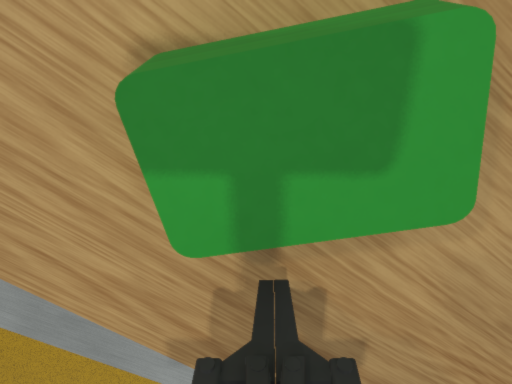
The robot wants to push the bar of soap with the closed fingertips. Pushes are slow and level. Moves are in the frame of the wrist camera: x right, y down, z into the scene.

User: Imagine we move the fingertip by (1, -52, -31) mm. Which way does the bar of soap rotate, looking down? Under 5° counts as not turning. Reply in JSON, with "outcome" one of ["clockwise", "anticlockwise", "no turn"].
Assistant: {"outcome": "clockwise"}
